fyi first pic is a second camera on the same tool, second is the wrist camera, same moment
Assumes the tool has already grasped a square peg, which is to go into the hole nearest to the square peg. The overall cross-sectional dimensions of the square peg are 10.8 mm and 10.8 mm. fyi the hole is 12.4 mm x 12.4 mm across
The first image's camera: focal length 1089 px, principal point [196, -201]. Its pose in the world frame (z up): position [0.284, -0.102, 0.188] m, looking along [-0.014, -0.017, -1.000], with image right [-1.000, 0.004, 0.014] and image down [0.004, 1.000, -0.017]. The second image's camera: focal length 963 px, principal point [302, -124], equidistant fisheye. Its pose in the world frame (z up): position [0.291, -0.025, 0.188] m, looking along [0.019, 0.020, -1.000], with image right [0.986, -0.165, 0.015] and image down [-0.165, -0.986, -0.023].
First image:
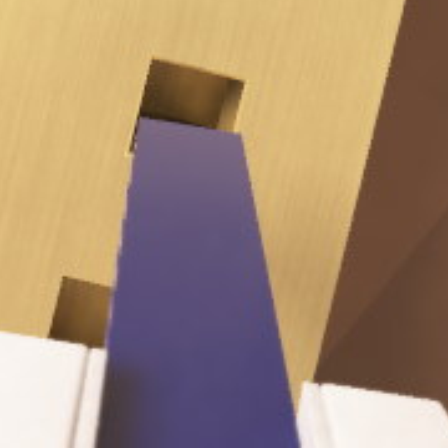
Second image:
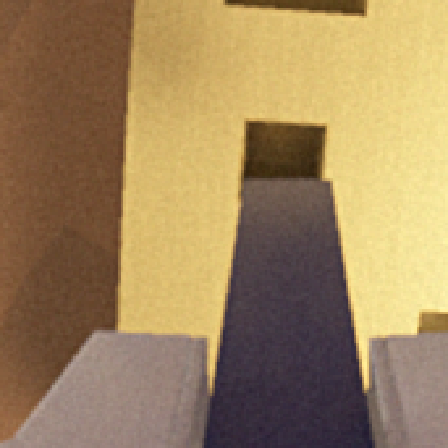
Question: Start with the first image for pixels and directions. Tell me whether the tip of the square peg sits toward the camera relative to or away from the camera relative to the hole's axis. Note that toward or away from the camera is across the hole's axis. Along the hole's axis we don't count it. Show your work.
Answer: The first image: tip at [181, 176], hole at [186, 118]
The second image: tip at [287, 221], hole at [282, 163]
Let g be the gap along the axis, d the offset away from the first image's camera, and s the offset to the right in the first image
s ≈ -0.6 mm
In the first image it looks 5.9 mm out along the axis: 0.26 g + 0.96 d + 0.01 s = 5.9
In the second image it looks 7.3 mm out along the axis: 0.27 g - 0.94 d + 0.19 s = 7.3
Solving: g = 25.2 mm, d = -0.7 mm
Answer: Toward
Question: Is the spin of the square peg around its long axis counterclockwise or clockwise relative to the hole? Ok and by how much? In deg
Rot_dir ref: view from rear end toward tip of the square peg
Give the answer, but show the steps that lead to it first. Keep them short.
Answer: Across its tip, its midline runs from [130, 168] to [233, 185]
Matched to the hole, that would run from [131, 164] to [232, 189]
So it's rolled about 5° counterclockwise
Answer: Counterclockwise, 5 degrees
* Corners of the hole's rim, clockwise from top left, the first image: [151, 59], [245, 82], [222, 176], [128, 153]
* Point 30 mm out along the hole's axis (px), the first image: [188, 200]
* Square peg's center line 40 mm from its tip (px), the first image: [182, 370]
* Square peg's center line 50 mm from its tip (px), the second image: [288, 429]
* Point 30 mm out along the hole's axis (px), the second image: [281, 230]
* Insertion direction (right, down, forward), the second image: [-0.01, 0.02, 1.00]
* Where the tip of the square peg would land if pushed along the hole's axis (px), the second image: [287, 166]
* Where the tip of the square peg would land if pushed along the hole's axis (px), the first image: [181, 112]
